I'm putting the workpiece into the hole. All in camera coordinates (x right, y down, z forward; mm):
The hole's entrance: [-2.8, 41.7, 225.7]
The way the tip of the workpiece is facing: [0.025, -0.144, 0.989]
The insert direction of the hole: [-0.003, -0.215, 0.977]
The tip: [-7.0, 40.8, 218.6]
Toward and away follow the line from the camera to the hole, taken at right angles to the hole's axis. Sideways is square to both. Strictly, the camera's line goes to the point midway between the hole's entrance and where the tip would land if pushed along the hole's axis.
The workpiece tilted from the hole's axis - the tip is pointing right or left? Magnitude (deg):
Right, 2 degrees

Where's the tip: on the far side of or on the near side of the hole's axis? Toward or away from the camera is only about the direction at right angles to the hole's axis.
Near side

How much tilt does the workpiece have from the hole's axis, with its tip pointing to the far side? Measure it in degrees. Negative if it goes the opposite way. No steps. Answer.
4

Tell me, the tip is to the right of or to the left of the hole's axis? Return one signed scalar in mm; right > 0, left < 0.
-4.3
